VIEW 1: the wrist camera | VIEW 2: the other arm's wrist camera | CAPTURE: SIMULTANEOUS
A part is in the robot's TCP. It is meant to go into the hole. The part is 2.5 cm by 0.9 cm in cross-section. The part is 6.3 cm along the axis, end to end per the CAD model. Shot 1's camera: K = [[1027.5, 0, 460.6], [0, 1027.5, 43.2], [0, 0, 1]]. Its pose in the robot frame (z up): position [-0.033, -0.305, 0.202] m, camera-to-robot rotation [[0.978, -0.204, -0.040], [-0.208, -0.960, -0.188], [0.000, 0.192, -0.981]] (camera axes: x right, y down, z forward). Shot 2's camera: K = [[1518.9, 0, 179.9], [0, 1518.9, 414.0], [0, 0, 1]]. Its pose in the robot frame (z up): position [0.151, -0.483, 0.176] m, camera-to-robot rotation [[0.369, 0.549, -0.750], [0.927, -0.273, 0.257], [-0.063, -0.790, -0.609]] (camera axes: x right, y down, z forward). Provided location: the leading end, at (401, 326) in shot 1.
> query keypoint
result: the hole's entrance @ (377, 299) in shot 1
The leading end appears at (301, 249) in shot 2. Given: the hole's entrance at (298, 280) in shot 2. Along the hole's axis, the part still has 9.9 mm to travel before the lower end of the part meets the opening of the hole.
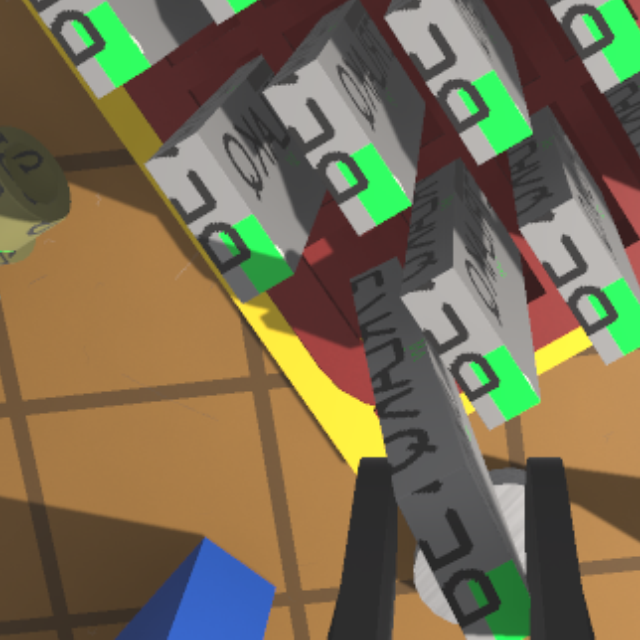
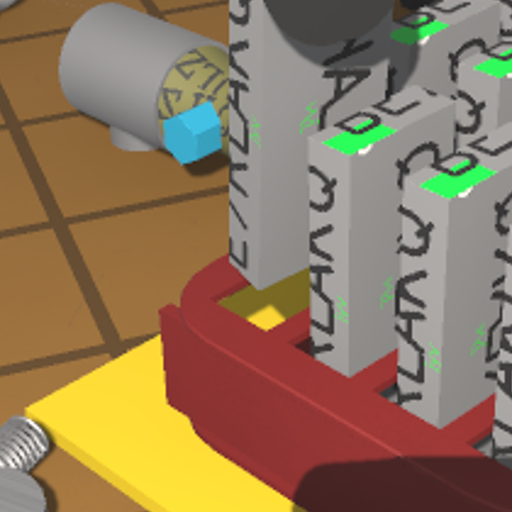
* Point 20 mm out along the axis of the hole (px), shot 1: (367, 351)
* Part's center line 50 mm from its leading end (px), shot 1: (452, 498)
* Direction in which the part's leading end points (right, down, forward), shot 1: [-0.19, -0.18, 0.96]
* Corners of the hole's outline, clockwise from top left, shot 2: (209, 298), (328, 234), (386, 262), (266, 331)
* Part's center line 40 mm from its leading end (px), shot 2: (309, 61)
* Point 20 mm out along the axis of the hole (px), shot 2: (296, 185)
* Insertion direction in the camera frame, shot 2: [0.06, 0.79, 0.61]
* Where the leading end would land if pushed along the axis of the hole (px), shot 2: (302, 295)
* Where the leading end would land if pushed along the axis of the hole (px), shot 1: (404, 302)
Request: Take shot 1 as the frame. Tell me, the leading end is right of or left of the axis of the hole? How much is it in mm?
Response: Right, 5.1 mm
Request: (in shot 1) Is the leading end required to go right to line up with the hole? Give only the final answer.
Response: No
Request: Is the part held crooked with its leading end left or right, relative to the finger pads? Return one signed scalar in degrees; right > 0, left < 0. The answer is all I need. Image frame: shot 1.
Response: -10.9
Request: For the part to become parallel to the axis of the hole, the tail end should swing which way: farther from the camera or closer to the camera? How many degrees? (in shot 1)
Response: Farther, 2.0 degrees
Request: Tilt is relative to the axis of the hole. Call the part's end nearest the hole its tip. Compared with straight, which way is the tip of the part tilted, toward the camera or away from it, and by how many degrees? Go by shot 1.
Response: Away from the camera, 2.0°
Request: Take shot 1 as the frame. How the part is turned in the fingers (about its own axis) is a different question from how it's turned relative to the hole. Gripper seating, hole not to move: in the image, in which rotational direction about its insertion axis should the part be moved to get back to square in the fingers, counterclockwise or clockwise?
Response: Clockwise
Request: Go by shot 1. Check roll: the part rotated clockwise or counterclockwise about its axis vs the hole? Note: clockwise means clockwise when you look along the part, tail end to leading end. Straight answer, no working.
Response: Clockwise
